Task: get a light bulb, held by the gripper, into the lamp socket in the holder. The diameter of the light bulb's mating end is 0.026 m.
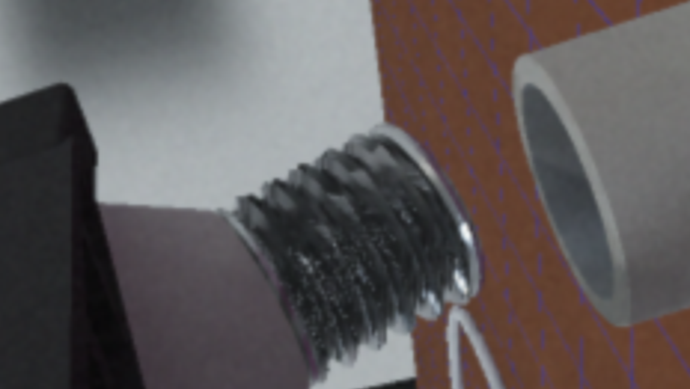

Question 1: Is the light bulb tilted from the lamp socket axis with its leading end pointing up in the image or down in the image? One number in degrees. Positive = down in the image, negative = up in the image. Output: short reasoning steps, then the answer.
Leading end at (428, 206)
30 mm back along its center line: (227, 316)
If it were straight, that would be at (208, 276)
The difference has a component of 43.5 px down in the image
At about 7.88 px/mm, that's 43.5 / 7.88 = 5.5 mm
Its back end leans asin(5.5 / 30) = 11° that way, so its leading end points up in the image
Answer: -11
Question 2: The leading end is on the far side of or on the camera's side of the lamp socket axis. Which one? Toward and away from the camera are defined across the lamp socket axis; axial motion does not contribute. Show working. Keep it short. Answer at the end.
Leading end at (428, 206), lamp socket at (565, 190)
Gap along the axis ≈ 15.0 mm
Pushed straight in, it lands at (542, 171)
Its miss has a component of 14.8 px away from the camera
Scale that way ≈ 1.62 px/mm
Offset = 14.8 / 1.62 = 9.1 mm
Answer: Far side
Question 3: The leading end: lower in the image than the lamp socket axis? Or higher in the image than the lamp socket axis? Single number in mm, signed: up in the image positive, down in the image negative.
3.2
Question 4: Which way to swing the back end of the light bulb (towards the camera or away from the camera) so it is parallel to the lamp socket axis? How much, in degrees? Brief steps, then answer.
If it were straight, the light bulb would be seen about 84° from end-on
It's seen about 71° from end-on
Its back end leans 84 - 71 = 13° towards the camera, so its leading end points away from the camera
Answer: 13 degrees away
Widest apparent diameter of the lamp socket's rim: 232 px
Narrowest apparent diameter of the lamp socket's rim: 48 px
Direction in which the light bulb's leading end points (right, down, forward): [0.88, -0.45, 0.16]
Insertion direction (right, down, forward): [0.94, -0.31, -0.10]
